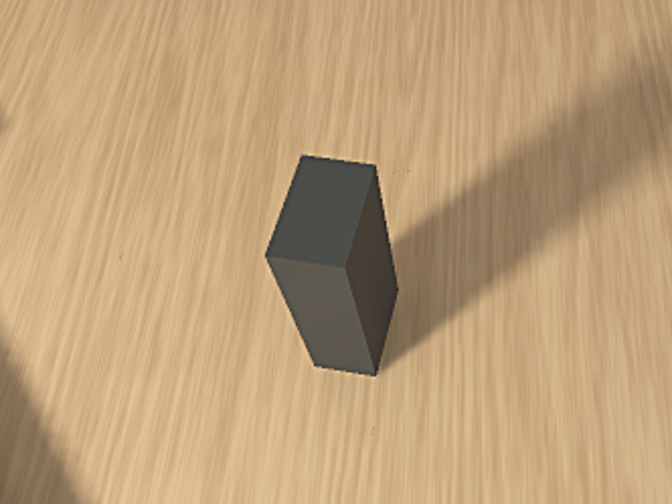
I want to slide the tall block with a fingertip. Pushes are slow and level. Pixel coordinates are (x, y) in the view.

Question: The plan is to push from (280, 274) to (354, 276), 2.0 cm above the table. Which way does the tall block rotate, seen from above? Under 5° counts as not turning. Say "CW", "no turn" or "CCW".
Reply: CW
